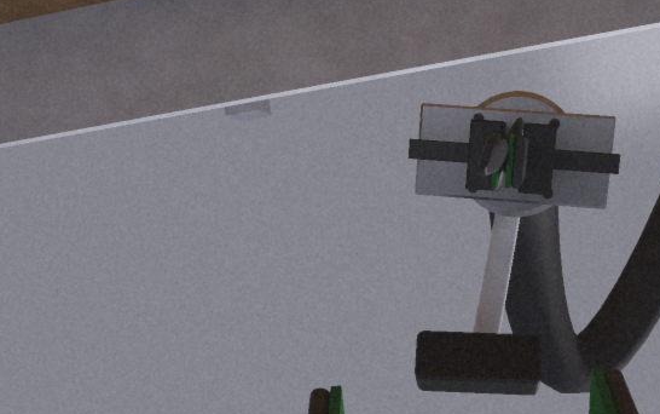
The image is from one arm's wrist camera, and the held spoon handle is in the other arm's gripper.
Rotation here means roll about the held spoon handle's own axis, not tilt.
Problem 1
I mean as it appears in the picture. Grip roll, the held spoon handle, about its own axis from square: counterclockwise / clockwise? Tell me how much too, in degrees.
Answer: Clockwise, 15°
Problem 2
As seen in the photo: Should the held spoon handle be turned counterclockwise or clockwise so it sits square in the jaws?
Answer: Counterclockwise
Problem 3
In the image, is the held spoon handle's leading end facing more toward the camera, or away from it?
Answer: Toward
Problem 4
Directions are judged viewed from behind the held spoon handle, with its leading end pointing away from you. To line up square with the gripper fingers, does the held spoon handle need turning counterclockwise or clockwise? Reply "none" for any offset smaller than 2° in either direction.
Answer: Clockwise
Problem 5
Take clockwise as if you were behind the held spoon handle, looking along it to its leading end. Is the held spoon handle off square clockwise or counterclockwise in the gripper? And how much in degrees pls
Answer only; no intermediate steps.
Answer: Counterclockwise, 15°
